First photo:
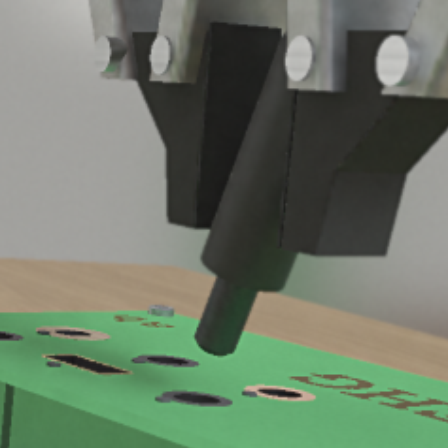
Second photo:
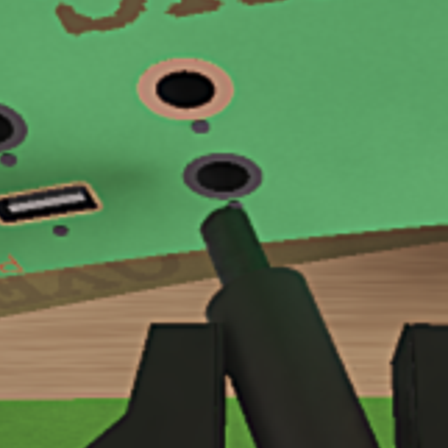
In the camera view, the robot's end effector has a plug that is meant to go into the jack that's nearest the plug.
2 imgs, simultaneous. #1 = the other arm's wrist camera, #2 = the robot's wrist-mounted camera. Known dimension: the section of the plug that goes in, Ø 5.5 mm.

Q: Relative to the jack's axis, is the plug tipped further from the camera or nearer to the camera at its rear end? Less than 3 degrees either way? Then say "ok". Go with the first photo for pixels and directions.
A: nearer

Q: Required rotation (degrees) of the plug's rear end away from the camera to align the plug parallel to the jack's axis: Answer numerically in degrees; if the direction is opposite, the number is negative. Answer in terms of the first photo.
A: 15

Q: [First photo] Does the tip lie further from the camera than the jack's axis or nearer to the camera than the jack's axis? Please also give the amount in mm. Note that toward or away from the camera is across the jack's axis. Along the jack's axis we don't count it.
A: further, 1 mm

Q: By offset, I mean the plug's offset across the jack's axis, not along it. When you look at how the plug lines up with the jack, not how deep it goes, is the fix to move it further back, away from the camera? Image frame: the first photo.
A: No

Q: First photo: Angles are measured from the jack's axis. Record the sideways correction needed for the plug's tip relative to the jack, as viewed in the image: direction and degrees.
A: Right, 13°

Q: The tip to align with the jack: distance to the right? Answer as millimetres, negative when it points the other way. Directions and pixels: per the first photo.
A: -1

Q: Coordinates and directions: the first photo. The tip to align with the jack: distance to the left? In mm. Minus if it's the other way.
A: 1

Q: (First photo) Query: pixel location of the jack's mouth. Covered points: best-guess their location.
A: (197, 398)

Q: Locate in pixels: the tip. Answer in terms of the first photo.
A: (212, 348)

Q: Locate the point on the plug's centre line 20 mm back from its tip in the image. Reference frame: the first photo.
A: (268, 203)

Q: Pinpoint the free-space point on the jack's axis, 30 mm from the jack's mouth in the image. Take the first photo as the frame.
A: (226, 157)

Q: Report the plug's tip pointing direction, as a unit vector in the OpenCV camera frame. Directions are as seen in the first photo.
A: [-0.29, 0.82, 0.49]

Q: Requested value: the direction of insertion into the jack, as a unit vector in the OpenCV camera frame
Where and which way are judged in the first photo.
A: [-0.10, 0.97, 0.24]

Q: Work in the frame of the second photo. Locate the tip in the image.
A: (221, 217)

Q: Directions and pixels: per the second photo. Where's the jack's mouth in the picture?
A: (222, 176)

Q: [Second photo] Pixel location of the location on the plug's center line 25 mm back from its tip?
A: (304, 417)

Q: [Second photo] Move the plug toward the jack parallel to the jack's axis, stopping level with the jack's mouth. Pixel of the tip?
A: (222, 169)

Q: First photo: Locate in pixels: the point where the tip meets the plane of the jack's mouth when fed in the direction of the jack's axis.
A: (206, 398)

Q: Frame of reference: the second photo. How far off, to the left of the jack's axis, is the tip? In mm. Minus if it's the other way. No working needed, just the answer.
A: 0
